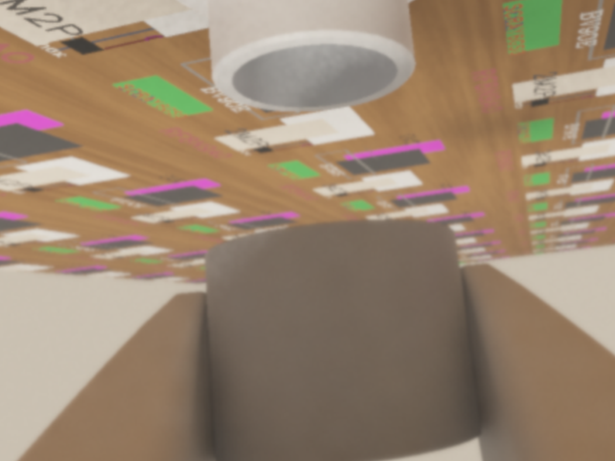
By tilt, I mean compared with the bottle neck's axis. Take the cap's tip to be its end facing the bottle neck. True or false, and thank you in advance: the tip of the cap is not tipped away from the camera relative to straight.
False
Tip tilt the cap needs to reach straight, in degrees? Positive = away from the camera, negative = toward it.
-2.4°
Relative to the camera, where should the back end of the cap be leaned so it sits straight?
Away from the camera
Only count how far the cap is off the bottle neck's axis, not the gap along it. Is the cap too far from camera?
No
